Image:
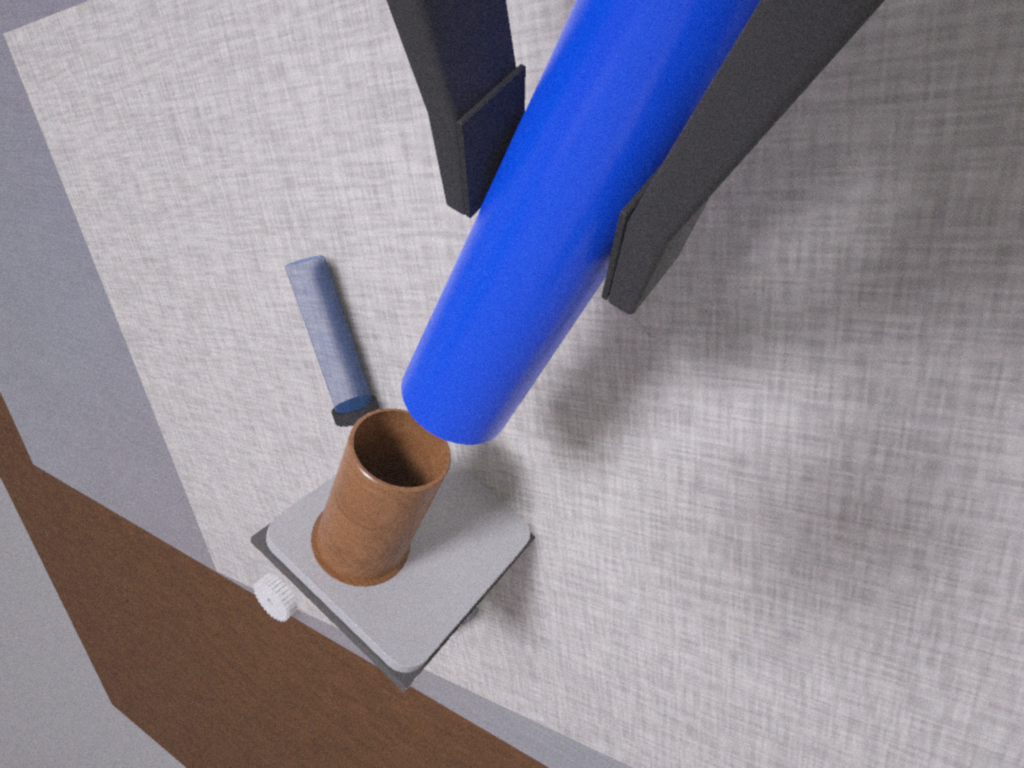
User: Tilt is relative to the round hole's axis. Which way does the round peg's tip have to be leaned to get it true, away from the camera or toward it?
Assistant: Toward

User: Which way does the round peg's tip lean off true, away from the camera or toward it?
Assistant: Away

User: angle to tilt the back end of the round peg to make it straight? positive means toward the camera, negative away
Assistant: -2°

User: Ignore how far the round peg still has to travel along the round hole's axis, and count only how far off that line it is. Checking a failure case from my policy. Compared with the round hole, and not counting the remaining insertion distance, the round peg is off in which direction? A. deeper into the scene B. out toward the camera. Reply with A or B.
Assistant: B

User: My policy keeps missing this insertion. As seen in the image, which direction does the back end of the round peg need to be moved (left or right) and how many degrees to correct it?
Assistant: Left, 3 degrees

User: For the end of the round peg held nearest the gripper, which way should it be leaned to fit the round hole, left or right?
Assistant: left

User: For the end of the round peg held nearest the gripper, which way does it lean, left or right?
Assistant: right

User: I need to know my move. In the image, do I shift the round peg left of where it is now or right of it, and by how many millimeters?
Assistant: Left of it, 9.0 mm

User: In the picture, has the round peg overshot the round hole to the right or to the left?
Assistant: It has overshot to the right.

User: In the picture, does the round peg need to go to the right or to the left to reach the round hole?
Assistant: It needs to go to the left.
